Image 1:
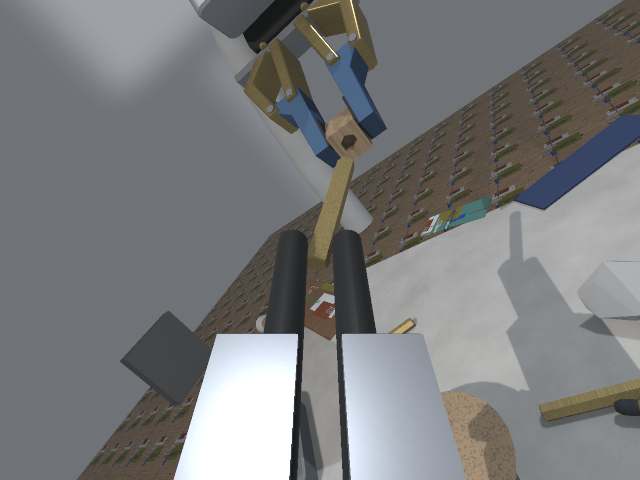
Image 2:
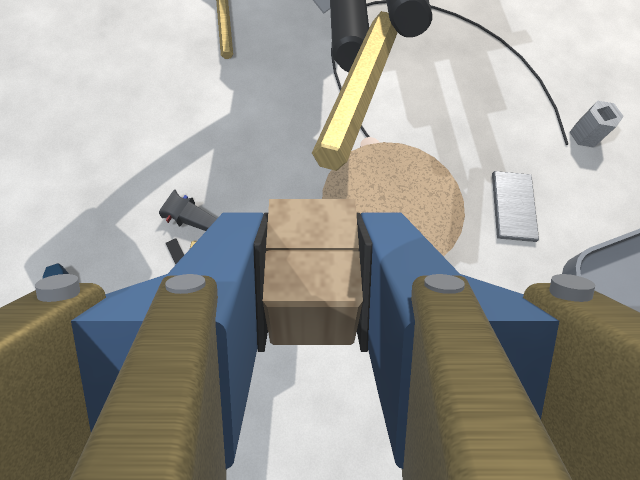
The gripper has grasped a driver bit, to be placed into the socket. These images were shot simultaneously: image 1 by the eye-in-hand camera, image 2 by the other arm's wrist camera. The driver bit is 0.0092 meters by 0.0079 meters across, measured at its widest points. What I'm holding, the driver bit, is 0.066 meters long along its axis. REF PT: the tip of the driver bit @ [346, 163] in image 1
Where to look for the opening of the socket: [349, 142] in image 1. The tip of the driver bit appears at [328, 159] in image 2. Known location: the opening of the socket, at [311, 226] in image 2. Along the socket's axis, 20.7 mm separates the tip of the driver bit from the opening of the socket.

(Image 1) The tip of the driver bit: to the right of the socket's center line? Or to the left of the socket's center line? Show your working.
Tip at [346, 163], socket at [349, 142]
Gap along the axis ≈ 20.7 mm
Pushed straight in, it lands at [343, 147]
Its miss has a component of 7.1 px to the left
Scale that way ≈ 1.87 px/mm
Offset = 7.1 / 1.87 = 3.8 mm
Final answer: left

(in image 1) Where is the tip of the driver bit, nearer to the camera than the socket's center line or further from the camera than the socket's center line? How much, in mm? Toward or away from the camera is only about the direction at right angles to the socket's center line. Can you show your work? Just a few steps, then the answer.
Image 1: tip at [346, 163], socket at [349, 142]
Image 2: tip at [328, 159], socket at [311, 226]
Let g be the gap along the axis, d the offset away from image 1's camera, and s the offset to the right in image 1
s ≈ -3.8 mm
In image 1 it looks 9.2 mm out along the axis: 0.37 g + 0.93 d + 0.02 s = 9.2
In image 2 it looks 16.6 mm out along the axis: 0.8 g - 0.54 d - 0.25 s = 16.6
Solving: g = 20.7 mm, d = 1.7 mm
Final answer: 1.7 mm further

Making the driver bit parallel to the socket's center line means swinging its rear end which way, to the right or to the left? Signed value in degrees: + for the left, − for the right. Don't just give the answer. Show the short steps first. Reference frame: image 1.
Tip at [346, 163]
50 mm back along its center line: [324, 235]
If it were straight, that would be at [356, 217]
The difference has a component of 35.1 px to the left
At about 2.54 px/mm, that's 35.1 / 2.54 = 13.8 mm
Its rear end leans asin(13.8 / 50) = 16° that way, so its tip points to the right
Final answer: -16

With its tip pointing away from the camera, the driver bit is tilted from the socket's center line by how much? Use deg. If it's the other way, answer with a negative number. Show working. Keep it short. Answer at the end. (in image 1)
Tip at [346, 163]
50 mm back along its center line: [324, 235]
If it were straight, that would be at [356, 217]
The difference has a component of 15.2 px further from the camera
At about 2.11 px/mm, that's 15.2 / 2.11 = 7.2 mm
Its rear end leans asin(7.2 / 50) = 8° that way, so its tip points nearer to the camera
Final answer: -8
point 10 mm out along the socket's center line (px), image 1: [351, 149]
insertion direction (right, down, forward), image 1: [-0.02, -0.58, 0.81]
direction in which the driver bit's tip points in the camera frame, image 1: [0.22, -0.72, 0.66]
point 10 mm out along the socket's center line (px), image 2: [311, 191]
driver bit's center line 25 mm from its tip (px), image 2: [354, 98]
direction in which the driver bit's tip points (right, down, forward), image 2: [-0.31, 0.77, -0.56]
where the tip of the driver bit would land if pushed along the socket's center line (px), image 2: [330, 226]
